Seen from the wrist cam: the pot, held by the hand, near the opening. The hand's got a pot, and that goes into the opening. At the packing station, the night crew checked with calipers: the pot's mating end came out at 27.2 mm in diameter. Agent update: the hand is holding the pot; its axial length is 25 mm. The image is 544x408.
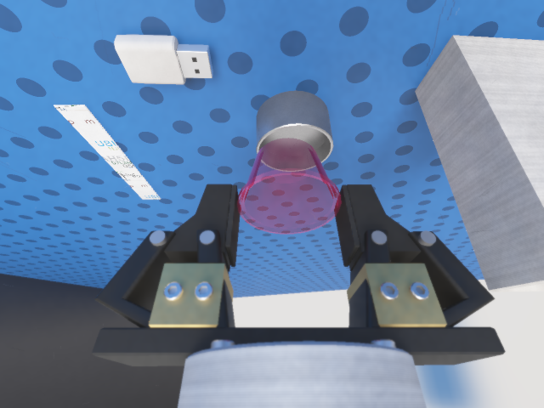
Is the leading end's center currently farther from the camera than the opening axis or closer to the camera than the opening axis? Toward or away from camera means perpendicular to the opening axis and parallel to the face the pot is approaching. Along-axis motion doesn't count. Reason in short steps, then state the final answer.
Leading end at (286, 162), opening at (294, 151)
Gap along the axis ≈ 15.8 mm
Pushed straight in, it lands at (284, 134)
Its miss has a component of 17.8 px closer to the camera
Scale that way ≈ 1.3 px/mm
Offset = 17.8 / 1.3 = 13.7 mm
=> closer
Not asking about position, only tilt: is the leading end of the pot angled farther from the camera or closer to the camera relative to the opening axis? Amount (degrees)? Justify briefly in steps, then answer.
If it were straight, the pot would be seen about 56° from end-on
It's seen about 45° from end-on
Its back end leans 56 - 45 = 11° closer to the camera, so its leading end points farther from the camera
=> 11° farther
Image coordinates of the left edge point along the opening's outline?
(259, 154)
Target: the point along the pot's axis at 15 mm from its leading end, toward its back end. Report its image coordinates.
(287, 188)
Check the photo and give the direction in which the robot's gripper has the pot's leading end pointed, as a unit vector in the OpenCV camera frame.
[0.00, -0.79, 0.61]
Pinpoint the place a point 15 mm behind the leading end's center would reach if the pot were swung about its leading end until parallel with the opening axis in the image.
(288, 192)
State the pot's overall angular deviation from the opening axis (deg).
11
